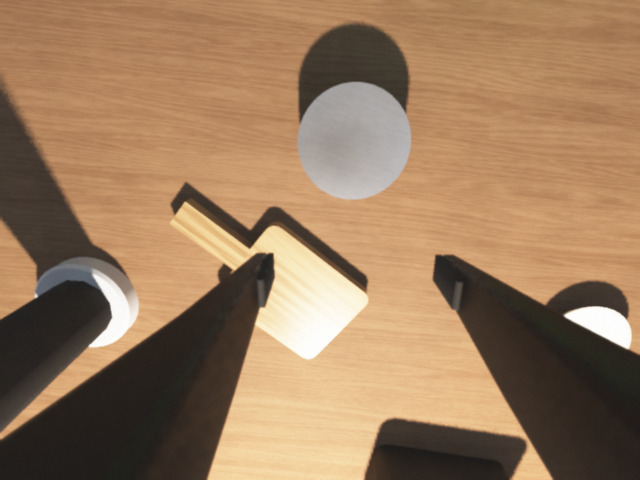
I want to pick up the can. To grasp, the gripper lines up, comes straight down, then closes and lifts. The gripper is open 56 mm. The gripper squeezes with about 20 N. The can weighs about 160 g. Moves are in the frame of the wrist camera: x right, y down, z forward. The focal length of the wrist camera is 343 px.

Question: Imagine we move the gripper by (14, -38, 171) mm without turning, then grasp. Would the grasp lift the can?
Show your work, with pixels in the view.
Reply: Open fingertips: (317, 205) and (383, 206)
Their height above the table: 17 mm
Way in: clear.
Between the pads: nothing. They close 4 mm to the side of it.
Answer: No
